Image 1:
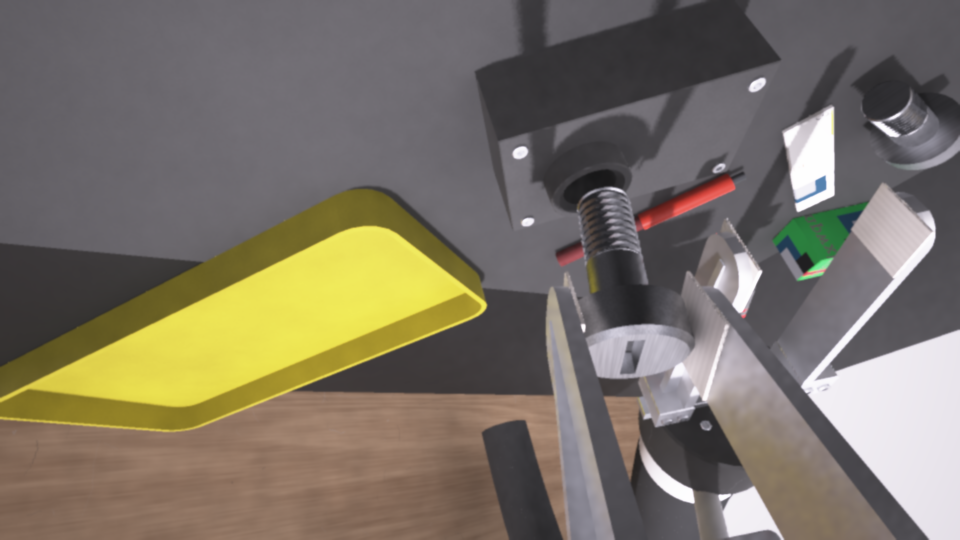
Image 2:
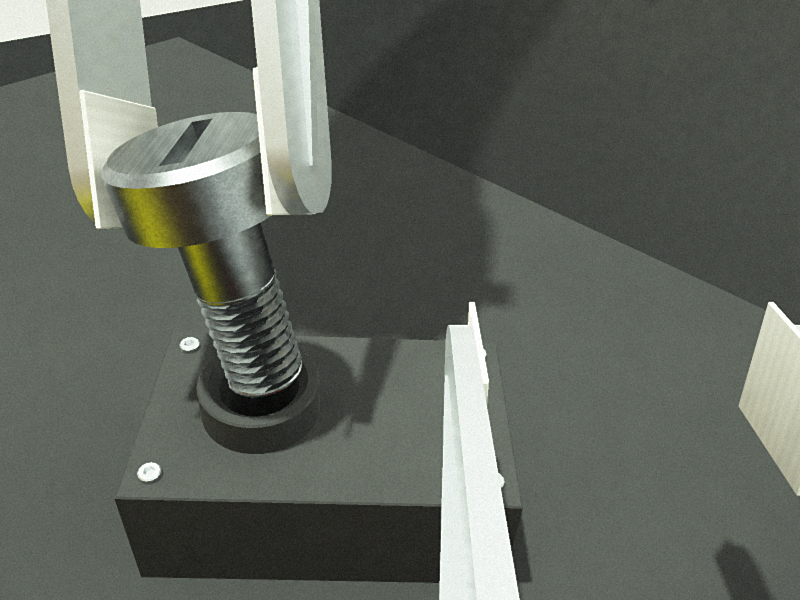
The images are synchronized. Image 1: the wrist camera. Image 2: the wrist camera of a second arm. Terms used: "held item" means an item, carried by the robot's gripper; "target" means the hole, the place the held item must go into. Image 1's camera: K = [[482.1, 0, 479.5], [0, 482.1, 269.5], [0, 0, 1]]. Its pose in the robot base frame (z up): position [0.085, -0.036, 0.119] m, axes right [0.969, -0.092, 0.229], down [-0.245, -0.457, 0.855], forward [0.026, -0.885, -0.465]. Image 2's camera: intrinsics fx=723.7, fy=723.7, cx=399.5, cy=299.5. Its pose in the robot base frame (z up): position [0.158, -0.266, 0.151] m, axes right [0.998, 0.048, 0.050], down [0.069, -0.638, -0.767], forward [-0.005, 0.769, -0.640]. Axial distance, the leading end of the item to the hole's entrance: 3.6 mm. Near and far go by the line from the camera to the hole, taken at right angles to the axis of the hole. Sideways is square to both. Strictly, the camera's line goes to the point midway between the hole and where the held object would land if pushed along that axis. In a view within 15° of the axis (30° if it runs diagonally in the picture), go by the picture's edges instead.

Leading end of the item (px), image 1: x=602, y=202
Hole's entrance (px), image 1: x=592, y=192
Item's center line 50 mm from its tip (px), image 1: x=630, y=354
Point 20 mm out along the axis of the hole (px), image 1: x=615, y=246
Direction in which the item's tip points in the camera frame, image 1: [0.00, -0.83, 0.55]
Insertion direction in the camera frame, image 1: [-0.23, -0.85, 0.47]
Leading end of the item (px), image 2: x=266, y=374
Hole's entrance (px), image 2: x=258, y=379
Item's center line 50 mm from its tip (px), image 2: x=189, y=147
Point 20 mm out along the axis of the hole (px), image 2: x=250, y=308
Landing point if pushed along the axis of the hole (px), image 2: x=267, y=386
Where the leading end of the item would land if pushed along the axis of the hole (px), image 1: x=598, y=193
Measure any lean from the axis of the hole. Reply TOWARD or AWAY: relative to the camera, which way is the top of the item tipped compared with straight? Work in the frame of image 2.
AWAY
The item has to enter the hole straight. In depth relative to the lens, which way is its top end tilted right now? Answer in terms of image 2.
Away from the lens
